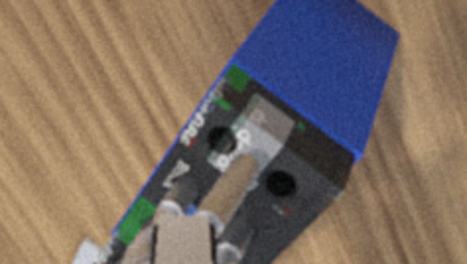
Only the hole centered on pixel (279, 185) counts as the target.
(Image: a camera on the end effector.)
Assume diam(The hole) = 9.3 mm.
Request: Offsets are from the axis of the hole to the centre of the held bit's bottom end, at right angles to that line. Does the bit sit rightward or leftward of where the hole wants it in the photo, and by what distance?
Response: Leftward, 11.1 mm

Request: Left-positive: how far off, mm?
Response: 11.1 mm

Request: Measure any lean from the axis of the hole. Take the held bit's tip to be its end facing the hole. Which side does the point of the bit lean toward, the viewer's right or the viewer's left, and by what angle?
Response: The viewer's right, 2.2°

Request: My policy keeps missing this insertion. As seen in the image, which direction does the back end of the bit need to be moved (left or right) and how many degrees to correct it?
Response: Right, 2.2 degrees

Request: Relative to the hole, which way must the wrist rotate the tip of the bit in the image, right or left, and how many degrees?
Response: Left, 2.2 degrees

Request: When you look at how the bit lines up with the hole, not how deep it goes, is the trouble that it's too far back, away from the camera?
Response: No

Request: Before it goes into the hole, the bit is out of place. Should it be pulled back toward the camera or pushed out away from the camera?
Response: Pushed out

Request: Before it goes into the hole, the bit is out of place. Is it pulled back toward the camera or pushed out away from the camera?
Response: Pulled back
